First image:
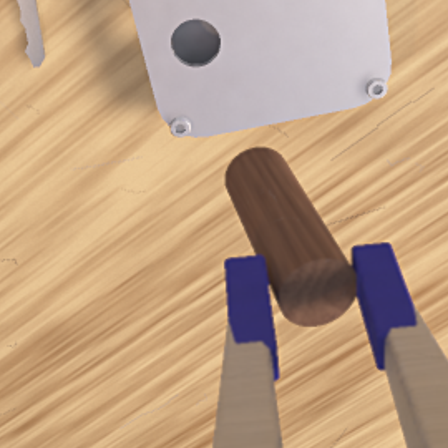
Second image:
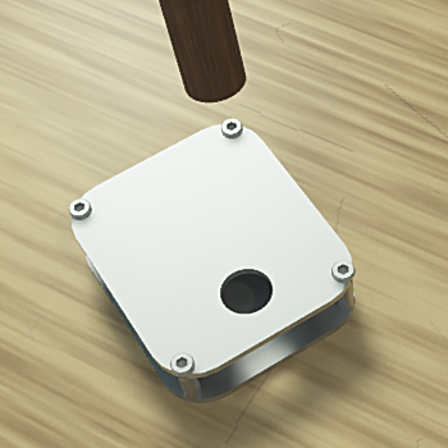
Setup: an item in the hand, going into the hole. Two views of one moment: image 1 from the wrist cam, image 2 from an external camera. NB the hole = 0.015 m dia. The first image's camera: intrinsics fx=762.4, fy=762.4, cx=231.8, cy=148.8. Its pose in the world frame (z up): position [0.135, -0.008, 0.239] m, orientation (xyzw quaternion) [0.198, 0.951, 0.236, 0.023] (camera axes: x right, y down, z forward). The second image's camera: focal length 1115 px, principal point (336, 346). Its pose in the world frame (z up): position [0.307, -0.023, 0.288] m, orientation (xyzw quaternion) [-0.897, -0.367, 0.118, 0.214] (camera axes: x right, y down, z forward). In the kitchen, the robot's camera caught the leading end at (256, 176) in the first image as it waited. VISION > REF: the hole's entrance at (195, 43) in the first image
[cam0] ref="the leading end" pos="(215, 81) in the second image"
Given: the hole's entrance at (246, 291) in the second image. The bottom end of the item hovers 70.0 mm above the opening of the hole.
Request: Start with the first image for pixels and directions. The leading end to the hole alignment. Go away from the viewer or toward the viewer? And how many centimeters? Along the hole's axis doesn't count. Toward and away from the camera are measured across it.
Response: 0.7 cm toward

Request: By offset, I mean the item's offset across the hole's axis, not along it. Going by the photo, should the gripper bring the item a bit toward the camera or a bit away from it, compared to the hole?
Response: A bit toward the camera, 7 mm.

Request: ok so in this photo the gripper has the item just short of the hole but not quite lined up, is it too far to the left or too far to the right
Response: too far to the right

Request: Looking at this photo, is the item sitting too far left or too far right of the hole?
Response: It's sitting too far right.
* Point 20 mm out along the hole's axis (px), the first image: (196, 67)
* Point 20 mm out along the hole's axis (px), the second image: (236, 252)
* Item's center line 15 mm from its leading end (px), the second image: (201, 28)
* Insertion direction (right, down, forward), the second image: [0.06, 0.47, 0.88]
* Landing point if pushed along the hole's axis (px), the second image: (252, 248)
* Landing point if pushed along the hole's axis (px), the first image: (238, 62)
